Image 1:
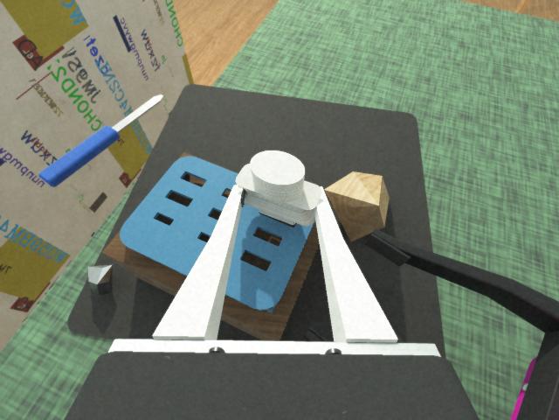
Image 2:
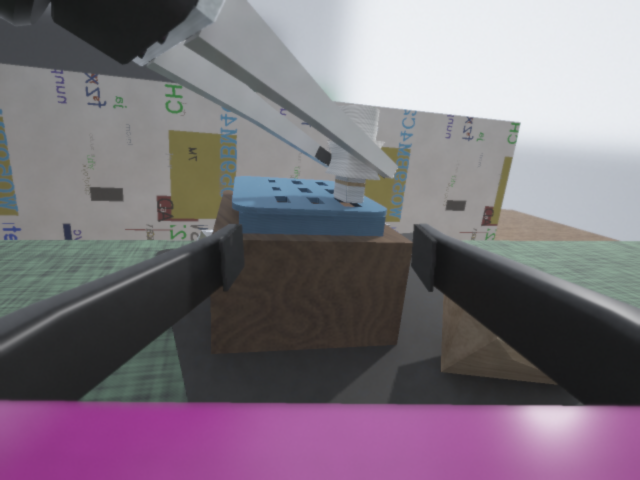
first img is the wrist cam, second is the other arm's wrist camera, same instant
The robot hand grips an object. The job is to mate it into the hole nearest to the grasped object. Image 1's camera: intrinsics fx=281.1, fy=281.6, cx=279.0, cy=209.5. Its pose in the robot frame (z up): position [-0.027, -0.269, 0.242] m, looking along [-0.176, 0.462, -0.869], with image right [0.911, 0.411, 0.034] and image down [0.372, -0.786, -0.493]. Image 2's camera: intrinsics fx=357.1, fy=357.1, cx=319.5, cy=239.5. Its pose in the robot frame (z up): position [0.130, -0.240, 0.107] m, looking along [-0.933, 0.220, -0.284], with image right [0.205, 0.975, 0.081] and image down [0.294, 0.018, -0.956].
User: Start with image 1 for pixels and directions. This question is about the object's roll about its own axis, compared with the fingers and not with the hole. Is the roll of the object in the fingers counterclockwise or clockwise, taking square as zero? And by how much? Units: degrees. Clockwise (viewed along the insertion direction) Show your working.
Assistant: Across its tip, its midline runs from [262, 207] to [296, 219]
Square in the fingers, that would run from [261, 213] to [297, 213]
So it's rolled about 24° clockwise
Answer: clockwise, 24°
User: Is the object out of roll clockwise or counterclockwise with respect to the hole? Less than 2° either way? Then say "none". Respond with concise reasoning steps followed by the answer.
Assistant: Across its tip, its midline runs from [262, 207] to [296, 219]
Matched to the hole, that would run from [262, 207] to [296, 219]
So it's rolled about 0°
Answer: none
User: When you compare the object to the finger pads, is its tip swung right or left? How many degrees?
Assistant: right, 2°
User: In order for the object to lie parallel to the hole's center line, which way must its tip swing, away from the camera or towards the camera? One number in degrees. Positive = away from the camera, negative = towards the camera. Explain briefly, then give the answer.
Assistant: Tip at [279, 213]
30 mm back along its center line: [278, 187]
If it were straight, that would be at [280, 189]
The difference has a component of 1.9 px away from the camera
At about 1.4 px/mm, that's 1.9 / 1.4 = 1.4 mm
Its upper end leans asin(1.4 / 30) = 3° that way, so its tip points towards the camera
Answer: 3
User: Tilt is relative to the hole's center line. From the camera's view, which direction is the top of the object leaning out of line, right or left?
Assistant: Left
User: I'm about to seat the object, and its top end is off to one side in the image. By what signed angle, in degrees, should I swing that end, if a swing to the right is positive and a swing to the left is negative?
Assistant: 3°
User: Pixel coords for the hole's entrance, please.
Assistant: [279, 214]
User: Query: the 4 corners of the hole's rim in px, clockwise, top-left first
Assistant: [265, 201], [300, 215], [294, 228], [258, 213]
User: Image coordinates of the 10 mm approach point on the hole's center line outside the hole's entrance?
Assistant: [279, 207]
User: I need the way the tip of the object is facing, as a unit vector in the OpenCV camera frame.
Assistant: [0.02, 0.53, 0.84]
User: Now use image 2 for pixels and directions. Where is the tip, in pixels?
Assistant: [347, 200]
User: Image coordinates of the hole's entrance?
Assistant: [347, 201]
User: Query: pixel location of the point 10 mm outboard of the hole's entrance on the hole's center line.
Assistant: [348, 184]
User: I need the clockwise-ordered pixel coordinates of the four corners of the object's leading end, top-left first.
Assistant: [333, 197], [349, 198], [362, 203], [345, 202]
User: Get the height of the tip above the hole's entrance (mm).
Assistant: 1.1 mm
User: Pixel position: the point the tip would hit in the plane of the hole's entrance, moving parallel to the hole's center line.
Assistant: [347, 201]
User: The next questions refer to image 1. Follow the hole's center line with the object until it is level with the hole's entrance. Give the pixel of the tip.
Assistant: [279, 214]
